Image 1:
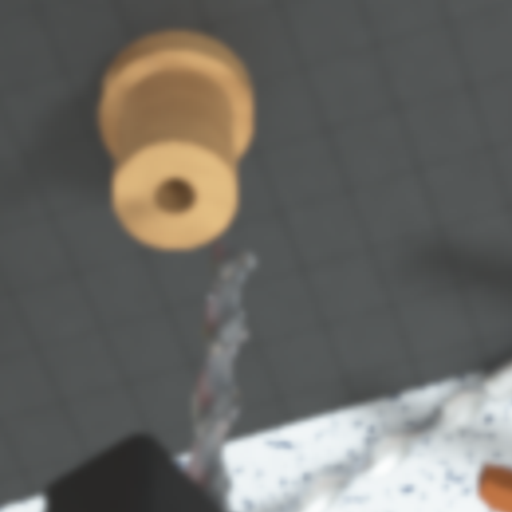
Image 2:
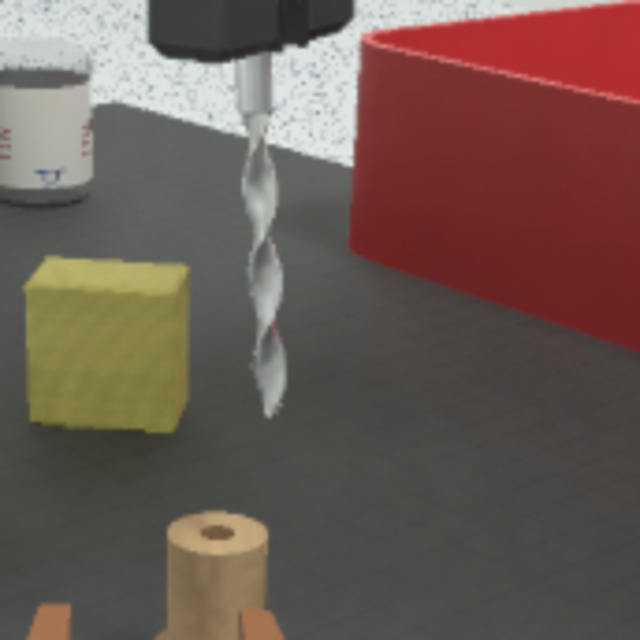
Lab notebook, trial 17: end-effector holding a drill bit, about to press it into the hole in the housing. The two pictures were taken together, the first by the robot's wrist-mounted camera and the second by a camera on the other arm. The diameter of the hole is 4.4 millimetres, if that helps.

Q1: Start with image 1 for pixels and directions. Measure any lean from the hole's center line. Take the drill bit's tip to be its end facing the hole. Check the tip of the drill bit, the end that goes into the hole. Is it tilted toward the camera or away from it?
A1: Toward the camera
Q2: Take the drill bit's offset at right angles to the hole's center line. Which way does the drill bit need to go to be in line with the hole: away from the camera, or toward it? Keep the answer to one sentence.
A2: It needs to go away from the camera.
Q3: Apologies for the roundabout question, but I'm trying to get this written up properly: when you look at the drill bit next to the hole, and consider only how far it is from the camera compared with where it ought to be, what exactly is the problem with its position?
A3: It's too close to the camera
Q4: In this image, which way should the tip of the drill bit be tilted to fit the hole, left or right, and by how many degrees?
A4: Left, 4 degrees
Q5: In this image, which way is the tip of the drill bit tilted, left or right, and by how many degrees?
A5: Right, 4 degrees
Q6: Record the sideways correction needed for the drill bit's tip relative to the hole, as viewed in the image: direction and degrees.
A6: Left, 4°
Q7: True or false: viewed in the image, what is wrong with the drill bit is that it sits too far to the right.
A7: True
